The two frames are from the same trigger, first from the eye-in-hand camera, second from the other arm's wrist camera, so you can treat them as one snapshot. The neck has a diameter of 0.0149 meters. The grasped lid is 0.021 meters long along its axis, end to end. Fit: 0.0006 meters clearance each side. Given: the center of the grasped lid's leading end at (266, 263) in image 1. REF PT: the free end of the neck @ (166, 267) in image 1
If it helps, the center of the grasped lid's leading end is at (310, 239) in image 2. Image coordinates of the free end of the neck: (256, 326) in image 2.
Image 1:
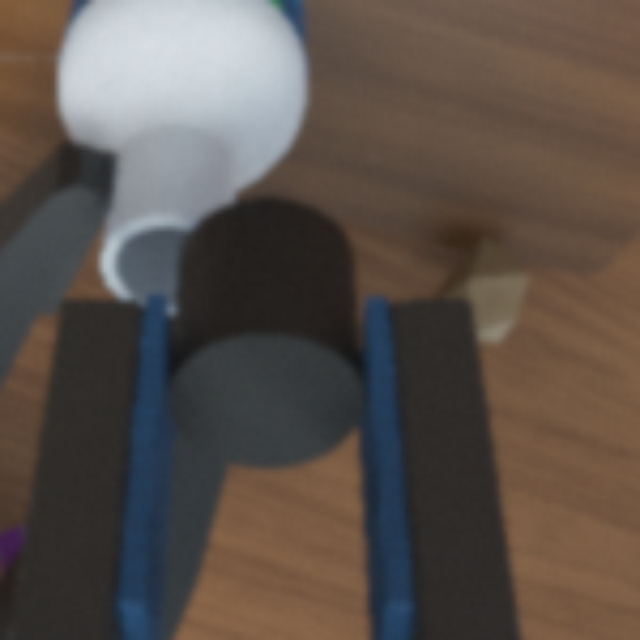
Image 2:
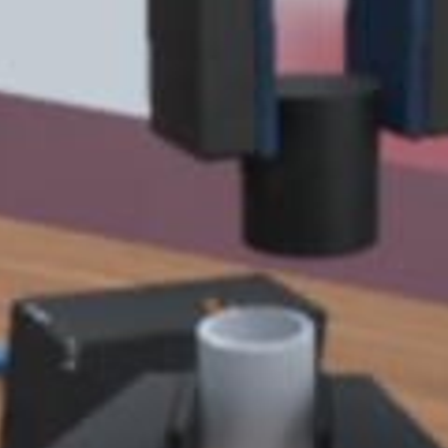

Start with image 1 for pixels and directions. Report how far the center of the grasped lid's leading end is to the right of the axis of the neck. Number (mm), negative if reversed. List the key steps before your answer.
Leading end at (266, 263), neck at (166, 267)
Gap along the axis ≈ 8.2 mm
Pushed straight on, it lands at (266, 216)
Its miss has a component of 97.7 px to the right
Scale that way ≈ 8.91 px/mm
Offset = 97.7 / 8.91 = 11.0 mm
Answer: +11.0
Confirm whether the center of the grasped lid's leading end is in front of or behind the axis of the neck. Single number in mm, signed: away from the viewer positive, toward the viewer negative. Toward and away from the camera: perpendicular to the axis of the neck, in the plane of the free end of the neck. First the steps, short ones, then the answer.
Image 1: leading end at (266, 263), neck at (166, 267)
Image 2: leading end at (310, 239), neck at (256, 326)
Let g be the gap along the axis, d the offset away from image 1's camera, and s the offset to the right in image 1
s ≈ 11.0 mm
In image 1 it looks -1.2 mm out along the axis: 0.65 g + 0.76 d - 0.03 s = -1.2
In image 2 it looks 11.7 mm out along the axis: 0.94 g - 0.33 d + 0.12 s = 11.7
Solving: g = 8.2 mm, d = -8.1 mm
Answer: -8.1
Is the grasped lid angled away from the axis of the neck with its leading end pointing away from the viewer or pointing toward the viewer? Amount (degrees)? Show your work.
Leading end at (266, 263)
20 mm back along its center line: (266, 394)
If it were straight, that would be at (266, 394)
The difference has a component of 0.0 px away from the viewer
At about 7.16 px/mm, that's 0.0 / 7.16 = 0.0 mm
Its back end leans asin(0.0 / 20) = 0° that way
Answer: 0°
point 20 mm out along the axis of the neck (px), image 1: (156, 389)
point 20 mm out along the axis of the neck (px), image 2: (254, 176)
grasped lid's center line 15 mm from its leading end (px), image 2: (309, 131)
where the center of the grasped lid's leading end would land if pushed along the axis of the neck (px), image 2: (310, 296)
